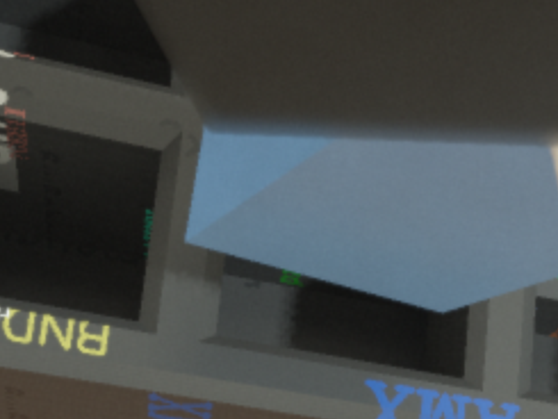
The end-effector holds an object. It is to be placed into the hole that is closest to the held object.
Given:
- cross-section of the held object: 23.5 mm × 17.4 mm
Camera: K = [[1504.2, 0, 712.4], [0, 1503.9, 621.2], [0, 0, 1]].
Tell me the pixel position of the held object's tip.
(334, 183)
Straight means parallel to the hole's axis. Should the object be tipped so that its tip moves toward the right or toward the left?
Its tip should move toward the right.
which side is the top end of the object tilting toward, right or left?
right
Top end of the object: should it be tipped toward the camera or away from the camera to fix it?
away
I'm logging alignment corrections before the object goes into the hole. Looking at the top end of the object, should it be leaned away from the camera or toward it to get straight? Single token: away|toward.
away
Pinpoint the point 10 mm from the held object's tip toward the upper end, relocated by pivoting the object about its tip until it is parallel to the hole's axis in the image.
(351, 126)
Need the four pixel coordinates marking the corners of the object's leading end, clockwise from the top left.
(218, 42), (471, 130), (441, 312), (184, 242)
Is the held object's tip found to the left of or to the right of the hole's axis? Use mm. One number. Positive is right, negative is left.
-4.0
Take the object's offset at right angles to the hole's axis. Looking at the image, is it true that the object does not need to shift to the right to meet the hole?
No
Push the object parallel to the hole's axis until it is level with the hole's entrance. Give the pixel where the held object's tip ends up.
(312, 259)
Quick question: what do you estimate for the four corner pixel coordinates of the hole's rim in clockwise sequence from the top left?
(237, 157), (479, 210), (467, 373), (216, 328)
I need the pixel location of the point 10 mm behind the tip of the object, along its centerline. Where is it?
(372, 161)
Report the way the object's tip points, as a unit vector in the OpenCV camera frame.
[-0.53, -0.06, 0.85]
